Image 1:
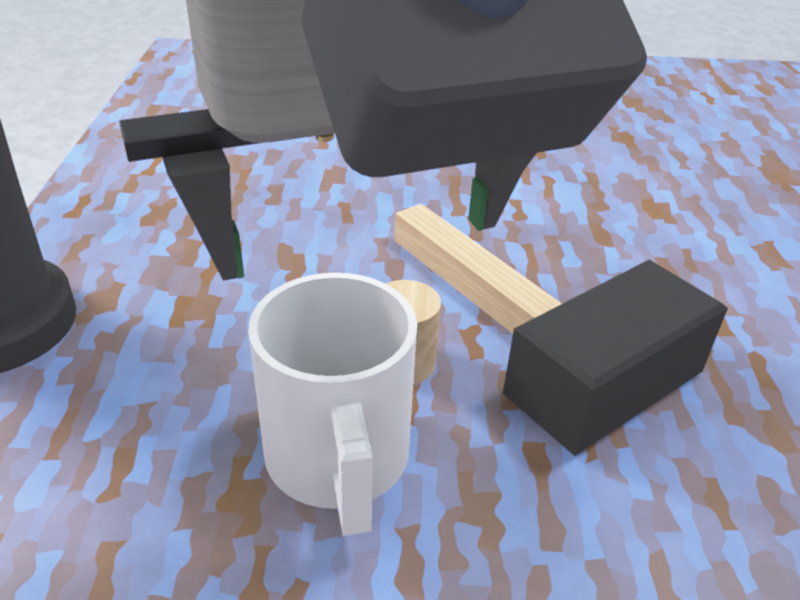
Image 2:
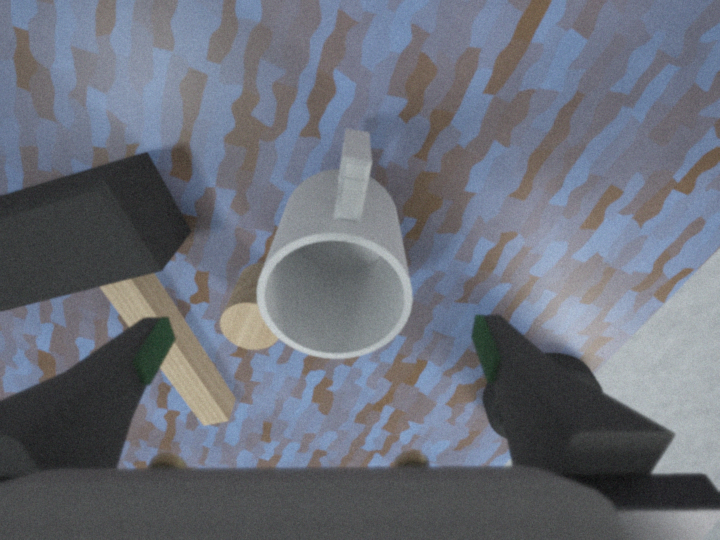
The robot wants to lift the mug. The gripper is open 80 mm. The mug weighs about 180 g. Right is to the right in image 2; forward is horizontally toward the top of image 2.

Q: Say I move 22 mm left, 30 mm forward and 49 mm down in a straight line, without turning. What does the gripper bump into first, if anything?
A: Nothing
